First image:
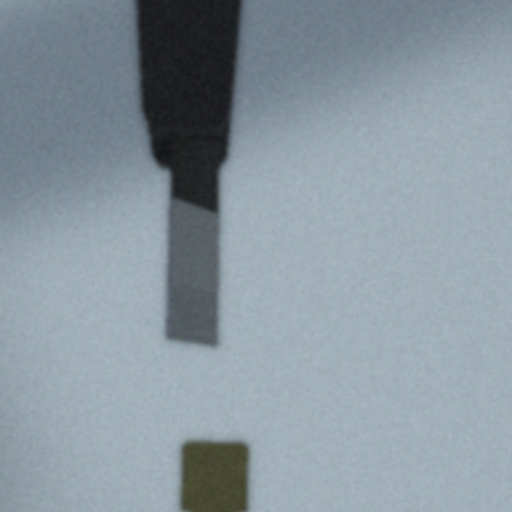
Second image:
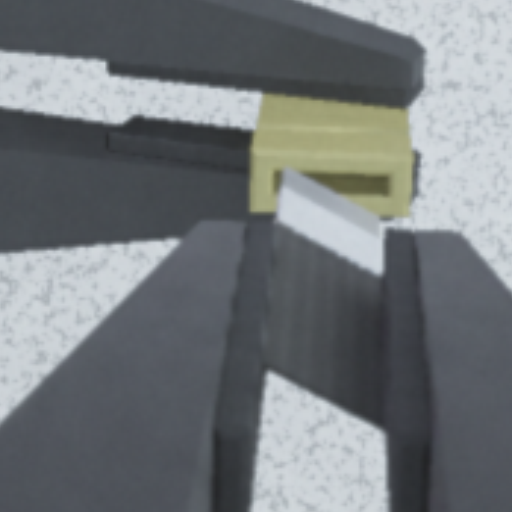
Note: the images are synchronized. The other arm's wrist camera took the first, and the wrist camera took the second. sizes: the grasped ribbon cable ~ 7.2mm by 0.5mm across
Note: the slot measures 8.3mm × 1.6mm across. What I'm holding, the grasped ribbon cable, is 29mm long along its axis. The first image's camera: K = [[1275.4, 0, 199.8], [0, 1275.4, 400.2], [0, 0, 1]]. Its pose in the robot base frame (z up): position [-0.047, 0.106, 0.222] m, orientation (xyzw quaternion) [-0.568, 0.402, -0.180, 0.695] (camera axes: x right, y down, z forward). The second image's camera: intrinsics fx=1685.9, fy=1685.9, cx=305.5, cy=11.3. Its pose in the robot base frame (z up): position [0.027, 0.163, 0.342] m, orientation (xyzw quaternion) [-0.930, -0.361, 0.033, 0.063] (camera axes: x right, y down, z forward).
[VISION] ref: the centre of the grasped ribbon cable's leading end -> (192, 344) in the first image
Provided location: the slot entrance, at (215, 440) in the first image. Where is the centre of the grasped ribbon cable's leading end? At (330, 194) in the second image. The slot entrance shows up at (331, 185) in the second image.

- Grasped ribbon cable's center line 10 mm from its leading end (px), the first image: (195, 207)
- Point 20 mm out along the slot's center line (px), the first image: (220, 166)
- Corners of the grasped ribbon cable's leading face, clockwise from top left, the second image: (285, 165), (379, 217), (375, 223), (281, 172)
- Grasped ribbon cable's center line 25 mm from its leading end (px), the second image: (324, 358)
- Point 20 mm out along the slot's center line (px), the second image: (326, 298)
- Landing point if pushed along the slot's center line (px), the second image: (332, 161)
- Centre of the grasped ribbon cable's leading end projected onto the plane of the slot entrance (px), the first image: (190, 439)
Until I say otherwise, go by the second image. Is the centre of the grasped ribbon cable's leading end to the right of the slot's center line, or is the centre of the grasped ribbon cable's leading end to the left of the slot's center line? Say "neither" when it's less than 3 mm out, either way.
neither
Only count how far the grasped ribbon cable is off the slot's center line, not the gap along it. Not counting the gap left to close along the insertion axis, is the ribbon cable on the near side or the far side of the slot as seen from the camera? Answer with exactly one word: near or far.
near
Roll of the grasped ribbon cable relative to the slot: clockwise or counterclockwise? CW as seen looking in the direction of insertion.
Clockwise
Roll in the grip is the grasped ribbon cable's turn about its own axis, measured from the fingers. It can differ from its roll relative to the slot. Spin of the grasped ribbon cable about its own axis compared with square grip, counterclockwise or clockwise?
Clockwise
